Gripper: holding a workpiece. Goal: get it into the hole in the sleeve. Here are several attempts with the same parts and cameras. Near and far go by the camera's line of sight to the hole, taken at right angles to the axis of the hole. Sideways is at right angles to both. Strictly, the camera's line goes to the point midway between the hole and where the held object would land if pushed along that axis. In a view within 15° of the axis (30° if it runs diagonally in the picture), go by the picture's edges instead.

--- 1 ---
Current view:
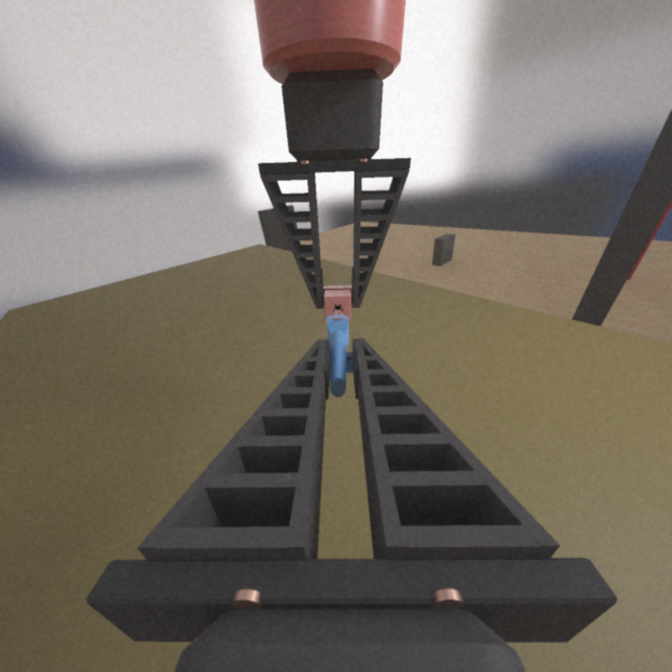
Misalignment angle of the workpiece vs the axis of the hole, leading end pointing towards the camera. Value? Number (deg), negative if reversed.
0.0
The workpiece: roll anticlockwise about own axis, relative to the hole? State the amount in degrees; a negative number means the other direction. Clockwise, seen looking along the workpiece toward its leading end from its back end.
0.0
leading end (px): (337, 313)
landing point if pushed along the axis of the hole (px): (337, 308)
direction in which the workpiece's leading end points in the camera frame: [0.01, -0.46, 0.89]
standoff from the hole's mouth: 8.7 mm

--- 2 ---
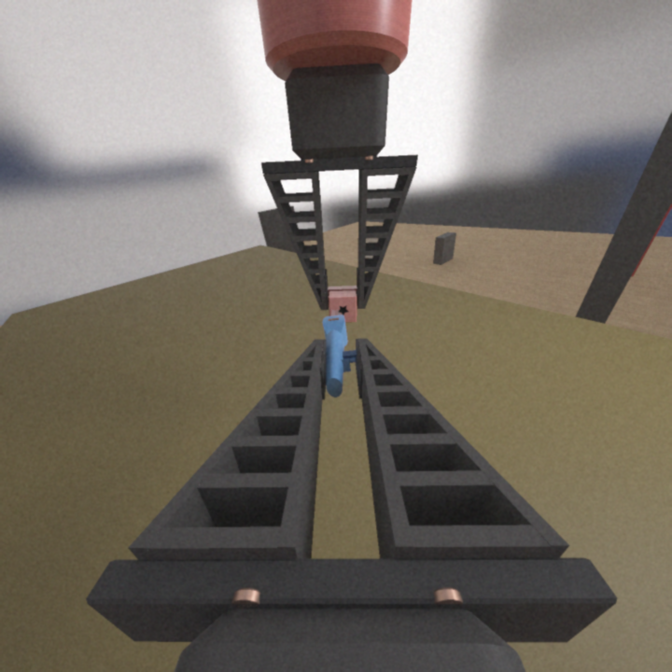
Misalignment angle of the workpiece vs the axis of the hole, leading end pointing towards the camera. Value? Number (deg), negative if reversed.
0.0
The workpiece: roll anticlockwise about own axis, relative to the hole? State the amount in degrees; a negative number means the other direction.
5.7
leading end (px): (335, 313)
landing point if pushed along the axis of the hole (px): (335, 310)
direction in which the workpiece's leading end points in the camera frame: [0.00, -0.46, 0.89]
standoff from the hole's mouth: 5.1 mm

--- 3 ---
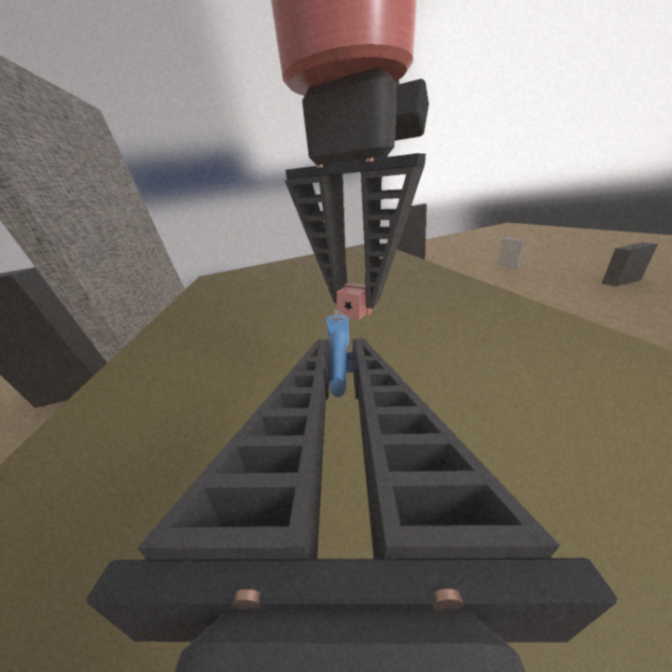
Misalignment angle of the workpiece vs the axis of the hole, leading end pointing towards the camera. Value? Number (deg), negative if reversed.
-21.9
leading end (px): (337, 313)
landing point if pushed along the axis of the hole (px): (348, 305)
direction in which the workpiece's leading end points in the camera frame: [0.01, -0.46, 0.89]
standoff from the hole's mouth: 17.2 mm

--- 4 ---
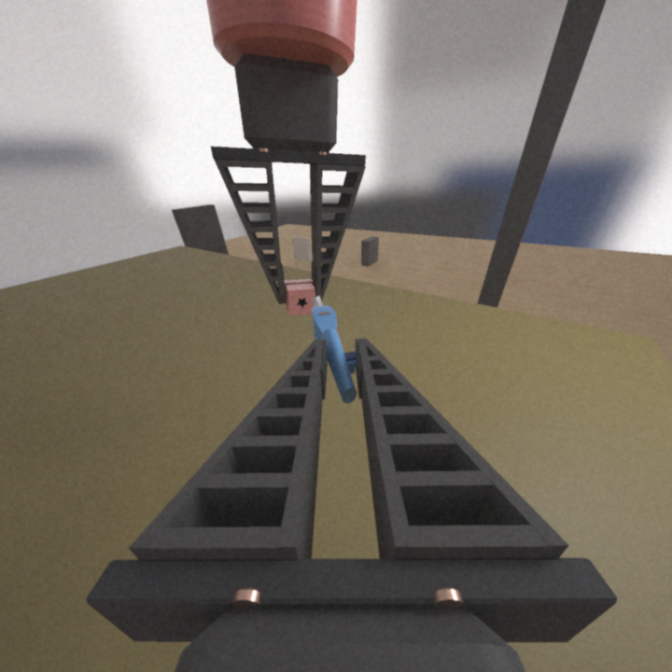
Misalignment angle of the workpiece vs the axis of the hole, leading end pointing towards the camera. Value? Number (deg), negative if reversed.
10.4
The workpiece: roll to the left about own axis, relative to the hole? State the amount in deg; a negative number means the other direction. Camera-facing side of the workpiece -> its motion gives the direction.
1.7
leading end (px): (315, 300)
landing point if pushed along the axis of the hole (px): (312, 293)
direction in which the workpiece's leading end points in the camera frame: [-0.24, -0.61, 0.76]
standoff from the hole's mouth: 15.4 mm

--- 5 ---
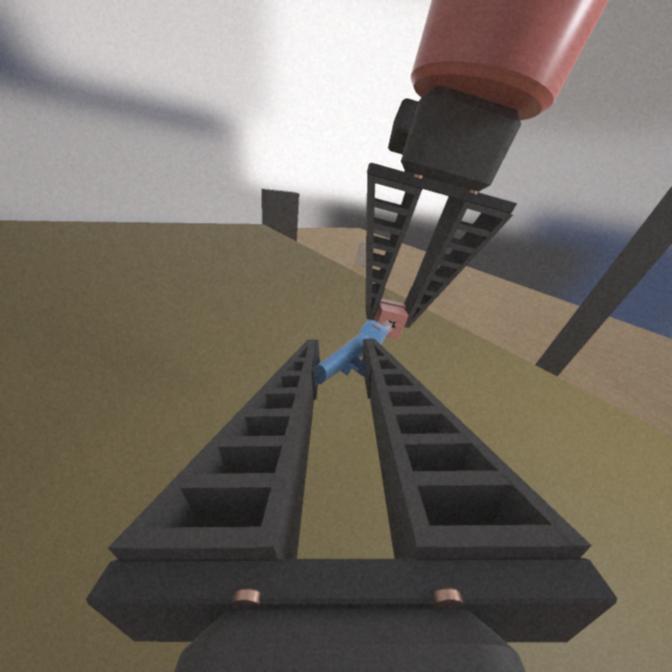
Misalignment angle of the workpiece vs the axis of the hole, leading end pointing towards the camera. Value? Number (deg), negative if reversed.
-21.4
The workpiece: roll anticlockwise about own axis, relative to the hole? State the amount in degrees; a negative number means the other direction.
-8.4
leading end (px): (388, 325)
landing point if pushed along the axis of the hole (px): (386, 320)
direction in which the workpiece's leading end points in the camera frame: [0.53, -0.29, 0.80]
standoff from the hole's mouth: 9.0 mm

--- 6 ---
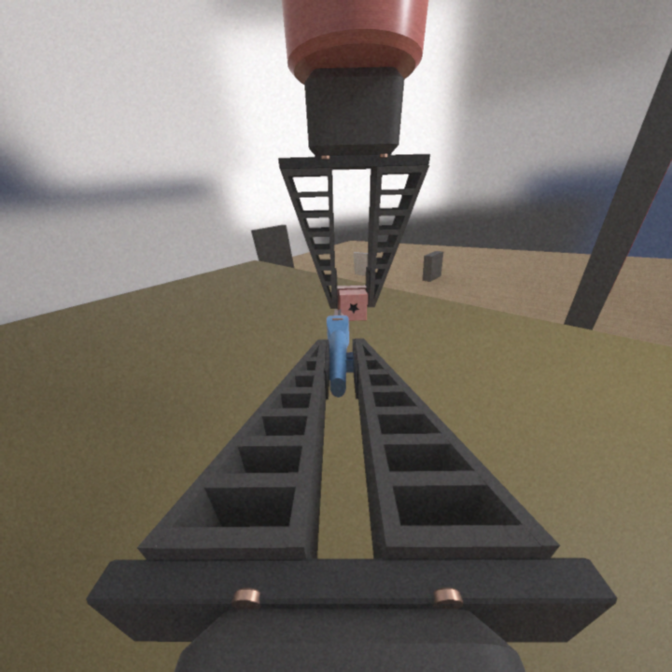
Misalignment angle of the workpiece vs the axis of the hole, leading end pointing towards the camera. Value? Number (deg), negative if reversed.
3.3
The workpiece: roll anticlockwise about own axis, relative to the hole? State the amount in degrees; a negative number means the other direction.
0.0
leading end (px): (337, 313)
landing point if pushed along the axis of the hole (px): (337, 311)
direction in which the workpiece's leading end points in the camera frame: [0.01, -0.46, 0.89]
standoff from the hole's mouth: 4.0 mm

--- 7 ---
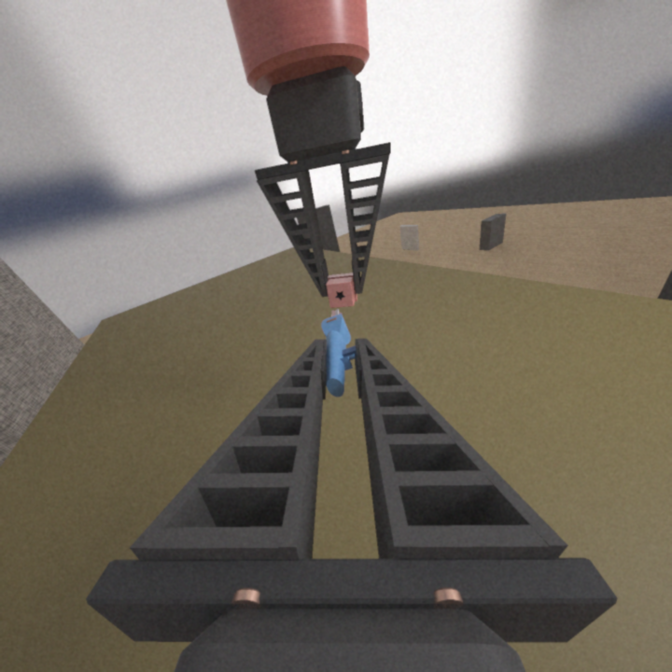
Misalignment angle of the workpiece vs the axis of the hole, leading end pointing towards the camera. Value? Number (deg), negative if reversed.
-3.6
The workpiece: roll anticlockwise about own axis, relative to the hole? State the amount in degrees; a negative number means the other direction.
13.4
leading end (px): (336, 313)
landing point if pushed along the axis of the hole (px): (340, 301)
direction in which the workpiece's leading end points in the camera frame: [0.01, -0.46, 0.89]
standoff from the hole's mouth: 25.8 mm

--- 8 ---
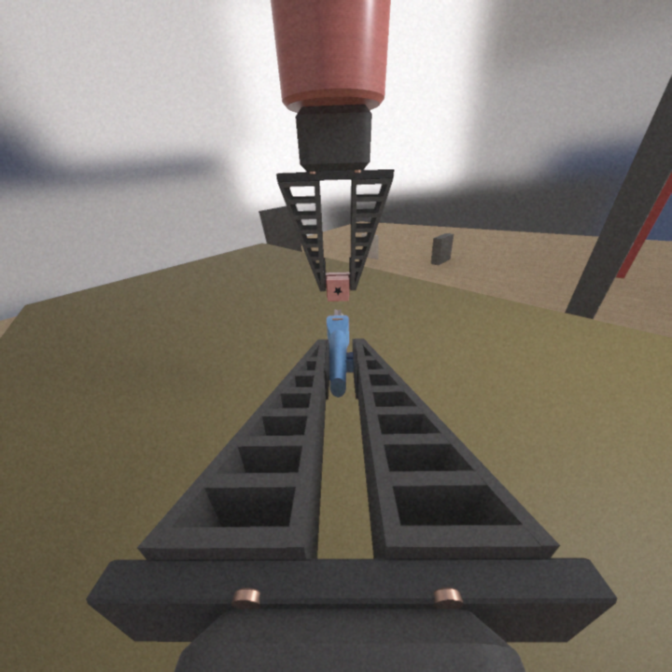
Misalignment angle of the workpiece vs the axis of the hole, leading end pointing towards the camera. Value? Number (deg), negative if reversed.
0.0
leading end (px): (337, 313)
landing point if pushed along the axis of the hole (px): (337, 290)
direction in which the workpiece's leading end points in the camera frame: [0.01, -0.46, 0.89]
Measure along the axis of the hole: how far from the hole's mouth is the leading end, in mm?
Unclear at this size: about 52 to 76 mm. A closer look would settle it.
